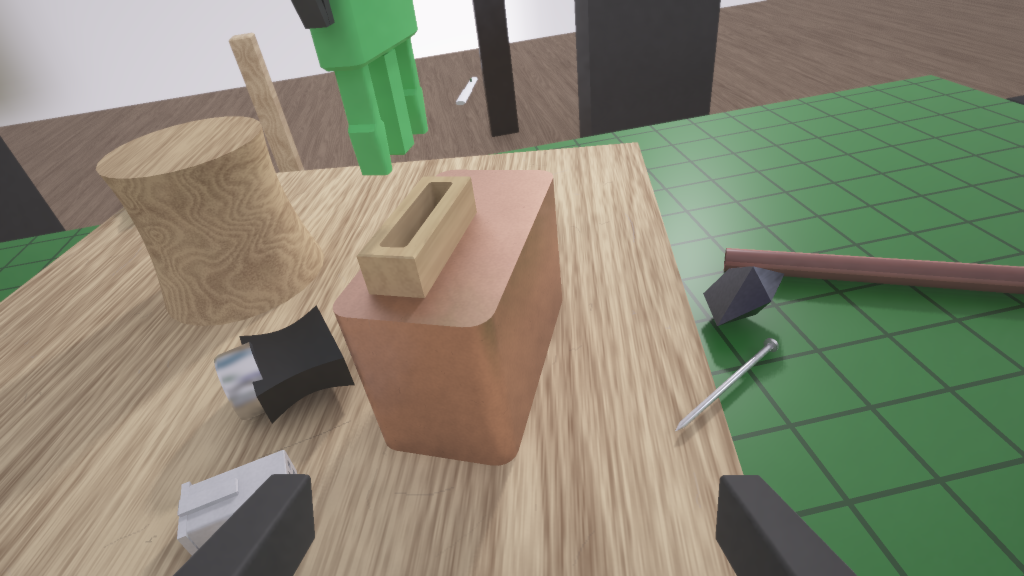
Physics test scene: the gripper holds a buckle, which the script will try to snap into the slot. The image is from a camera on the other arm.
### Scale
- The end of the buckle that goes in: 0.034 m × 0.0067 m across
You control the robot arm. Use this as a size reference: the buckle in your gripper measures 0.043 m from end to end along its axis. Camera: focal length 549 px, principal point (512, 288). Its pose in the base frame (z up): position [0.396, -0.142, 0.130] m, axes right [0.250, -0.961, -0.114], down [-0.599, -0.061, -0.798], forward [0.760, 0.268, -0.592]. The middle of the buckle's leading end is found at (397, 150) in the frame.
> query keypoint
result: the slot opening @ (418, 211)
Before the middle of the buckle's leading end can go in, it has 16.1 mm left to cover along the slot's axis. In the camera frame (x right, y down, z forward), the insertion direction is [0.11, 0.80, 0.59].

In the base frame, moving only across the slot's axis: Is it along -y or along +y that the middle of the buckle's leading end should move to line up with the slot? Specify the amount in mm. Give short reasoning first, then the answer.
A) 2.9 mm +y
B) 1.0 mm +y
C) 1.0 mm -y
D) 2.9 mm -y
Move right ≈ 1.5 mm, along [0.49, -0.87, 0.00]
Move farther from the camera ≈ -3.3 mm, along [0.87, 0.49, 0.00]
y: 1.5 × -0.87 + -3.3 × 0.49 = -2.9 mm
So: D
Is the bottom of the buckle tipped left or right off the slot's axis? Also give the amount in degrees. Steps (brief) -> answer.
Bottom at (397, 150)
30 mm back along its center line: (368, 20)
If it were straight, that would be at (365, 21)
The difference has a component of 3.2 px right
At about 4.59 px/mm, that's 3.2 / 4.59 = 0.7 mm
Its back end leans asin(0.7 / 30) = 1° that way, so its bottom points left
So: Left, 1 degree
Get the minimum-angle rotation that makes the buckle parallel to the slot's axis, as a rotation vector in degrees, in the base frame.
[0, -2, 0]
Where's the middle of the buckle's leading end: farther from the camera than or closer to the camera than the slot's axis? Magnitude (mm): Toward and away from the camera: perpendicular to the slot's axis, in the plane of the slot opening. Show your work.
Bottom at (397, 150), slot at (418, 211)
Gap along the axis ≈ 16.1 mm
Pushed straight in, it lands at (412, 207)
Its miss has a component of 5.6 px farther from the camera
Scale that way ≈ 1.7 px/mm
Offset = 5.6 / 1.7 = 3.3 mm
So: Farther, 3.3 mm
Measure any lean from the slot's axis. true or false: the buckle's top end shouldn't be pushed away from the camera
true
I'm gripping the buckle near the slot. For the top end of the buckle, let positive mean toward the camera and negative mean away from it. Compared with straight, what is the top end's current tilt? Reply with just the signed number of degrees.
-2
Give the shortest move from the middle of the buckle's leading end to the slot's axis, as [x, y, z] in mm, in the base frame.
[-2.2, -2.9, 0.0]
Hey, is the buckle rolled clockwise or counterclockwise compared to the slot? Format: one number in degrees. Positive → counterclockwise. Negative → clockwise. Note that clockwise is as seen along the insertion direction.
4
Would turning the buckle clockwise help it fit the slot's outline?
Yes.
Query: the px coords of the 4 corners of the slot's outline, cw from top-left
(429, 181), (453, 181), (405, 247), (377, 246)
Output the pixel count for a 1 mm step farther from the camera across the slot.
1.7
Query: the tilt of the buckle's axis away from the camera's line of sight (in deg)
71 degrees
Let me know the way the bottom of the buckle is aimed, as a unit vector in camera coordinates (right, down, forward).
[0.10, 0.82, 0.56]
